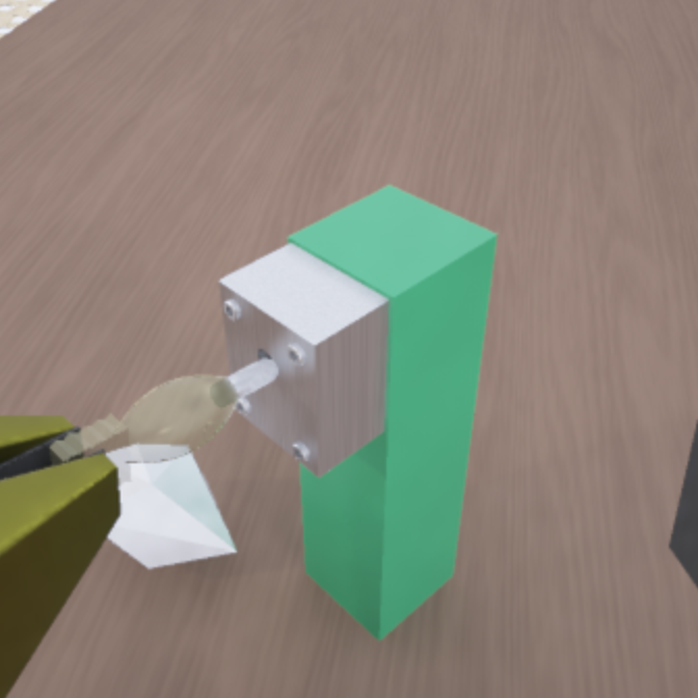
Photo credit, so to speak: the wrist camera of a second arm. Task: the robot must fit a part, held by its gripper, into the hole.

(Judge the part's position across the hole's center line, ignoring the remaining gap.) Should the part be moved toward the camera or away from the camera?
away from the camera
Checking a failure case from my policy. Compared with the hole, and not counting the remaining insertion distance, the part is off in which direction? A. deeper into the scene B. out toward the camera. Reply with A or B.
B
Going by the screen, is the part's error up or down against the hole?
The error is down on the screen.
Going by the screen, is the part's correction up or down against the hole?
The correction is up on the screen.
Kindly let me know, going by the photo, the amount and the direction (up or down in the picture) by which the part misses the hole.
Down, 2.2 mm
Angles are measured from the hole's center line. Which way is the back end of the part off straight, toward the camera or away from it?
Toward the camera, by 7.2°.
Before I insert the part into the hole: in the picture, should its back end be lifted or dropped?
Dropped
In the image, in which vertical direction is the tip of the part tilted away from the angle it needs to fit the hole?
Down
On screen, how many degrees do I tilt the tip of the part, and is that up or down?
2.6°, up
